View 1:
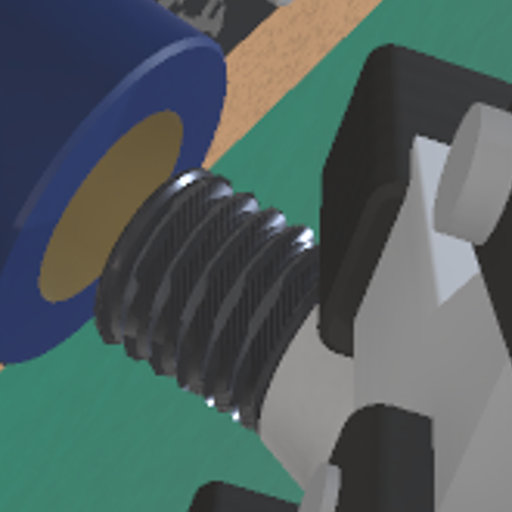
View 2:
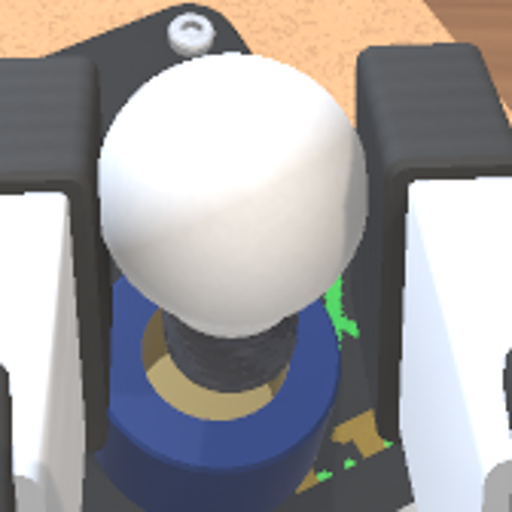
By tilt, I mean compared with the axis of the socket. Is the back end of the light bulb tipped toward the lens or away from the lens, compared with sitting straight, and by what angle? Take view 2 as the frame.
Toward the lens, 3°
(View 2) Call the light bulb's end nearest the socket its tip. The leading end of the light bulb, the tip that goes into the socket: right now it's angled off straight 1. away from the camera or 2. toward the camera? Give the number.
1
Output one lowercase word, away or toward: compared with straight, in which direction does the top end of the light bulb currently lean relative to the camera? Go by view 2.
toward
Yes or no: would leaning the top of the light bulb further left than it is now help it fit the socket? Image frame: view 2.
no
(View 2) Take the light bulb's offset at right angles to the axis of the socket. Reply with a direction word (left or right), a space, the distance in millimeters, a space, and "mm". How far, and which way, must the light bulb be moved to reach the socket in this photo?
left 1 mm
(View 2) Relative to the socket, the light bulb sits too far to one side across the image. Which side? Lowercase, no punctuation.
right
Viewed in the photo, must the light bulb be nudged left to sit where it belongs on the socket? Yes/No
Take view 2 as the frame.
Yes
